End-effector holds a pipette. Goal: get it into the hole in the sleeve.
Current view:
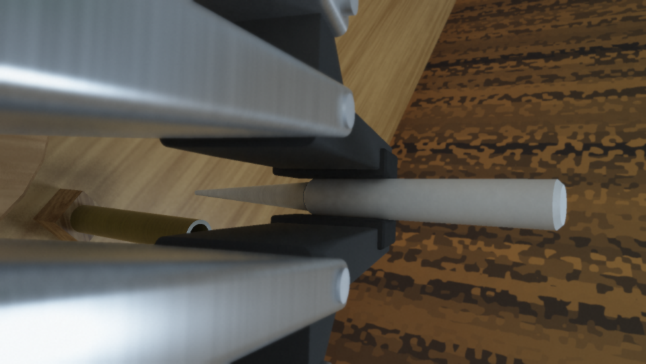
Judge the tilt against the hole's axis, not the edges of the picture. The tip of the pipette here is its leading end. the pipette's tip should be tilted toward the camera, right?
yes
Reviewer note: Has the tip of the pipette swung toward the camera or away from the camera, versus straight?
The tip has swung 5.7° away from the camera.
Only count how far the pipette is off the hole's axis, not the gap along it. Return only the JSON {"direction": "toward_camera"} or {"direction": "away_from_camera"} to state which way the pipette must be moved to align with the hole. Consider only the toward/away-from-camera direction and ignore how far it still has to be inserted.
{"direction": "away_from_camera"}
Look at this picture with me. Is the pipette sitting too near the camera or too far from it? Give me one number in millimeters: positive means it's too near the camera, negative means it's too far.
+5.6 mm
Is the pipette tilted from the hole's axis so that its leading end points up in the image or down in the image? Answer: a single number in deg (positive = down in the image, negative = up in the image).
1.4
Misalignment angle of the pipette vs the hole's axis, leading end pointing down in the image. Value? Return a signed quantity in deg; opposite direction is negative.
1.4
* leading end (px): (196, 192)
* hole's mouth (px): (199, 237)
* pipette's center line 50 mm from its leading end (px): (321, 196)
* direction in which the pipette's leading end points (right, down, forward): [-0.80, -0.01, 0.60]
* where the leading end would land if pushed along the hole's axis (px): (192, 192)
